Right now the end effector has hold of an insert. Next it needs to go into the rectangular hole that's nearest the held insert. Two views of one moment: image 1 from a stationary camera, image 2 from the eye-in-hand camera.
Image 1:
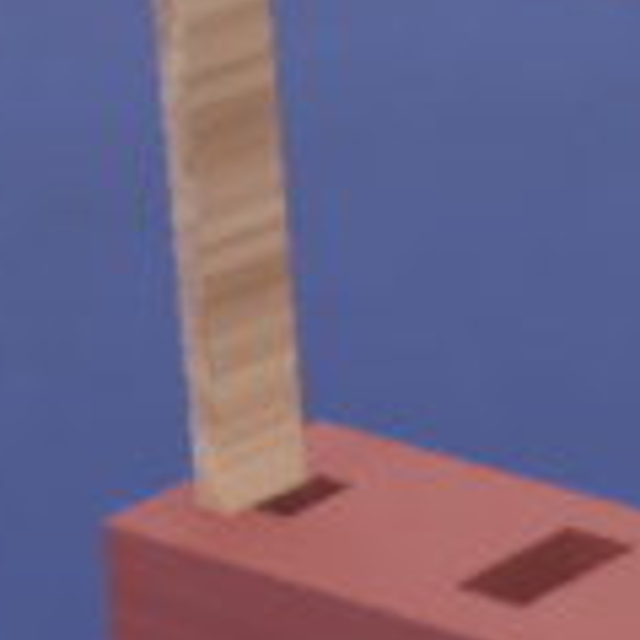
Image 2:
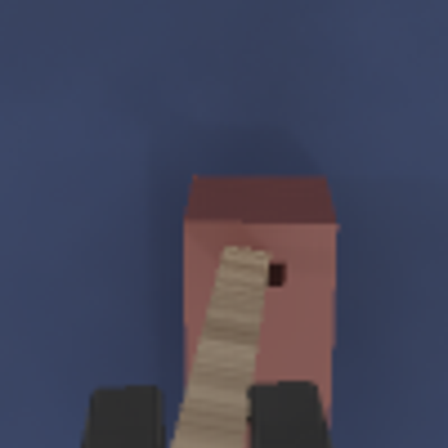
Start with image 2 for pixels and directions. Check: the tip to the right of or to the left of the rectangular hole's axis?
left

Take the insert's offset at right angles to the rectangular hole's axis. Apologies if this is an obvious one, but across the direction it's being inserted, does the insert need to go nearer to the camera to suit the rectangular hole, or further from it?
further

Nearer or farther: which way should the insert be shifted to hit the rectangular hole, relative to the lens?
Farther

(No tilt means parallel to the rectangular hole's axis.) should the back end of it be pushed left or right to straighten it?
right

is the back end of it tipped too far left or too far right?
left

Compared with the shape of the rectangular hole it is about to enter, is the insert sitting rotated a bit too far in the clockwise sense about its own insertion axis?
Yes

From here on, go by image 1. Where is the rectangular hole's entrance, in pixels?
(302, 494)

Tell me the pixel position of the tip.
(251, 492)

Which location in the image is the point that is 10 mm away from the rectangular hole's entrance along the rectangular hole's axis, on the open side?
(296, 364)

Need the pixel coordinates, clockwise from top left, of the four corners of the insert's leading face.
(198, 502), (275, 469), (304, 482), (227, 515)

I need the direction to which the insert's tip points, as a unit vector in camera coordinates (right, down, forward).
[0.08, 0.88, 0.46]

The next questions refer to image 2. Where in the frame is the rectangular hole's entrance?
(261, 275)

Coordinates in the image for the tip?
(246, 259)

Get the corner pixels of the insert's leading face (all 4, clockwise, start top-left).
(224, 245), (270, 253), (267, 273), (221, 265)

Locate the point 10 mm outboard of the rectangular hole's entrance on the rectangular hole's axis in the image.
(261, 295)

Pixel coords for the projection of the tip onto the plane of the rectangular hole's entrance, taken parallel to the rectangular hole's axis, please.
(246, 258)

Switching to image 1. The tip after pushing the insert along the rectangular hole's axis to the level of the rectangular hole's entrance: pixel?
(251, 497)
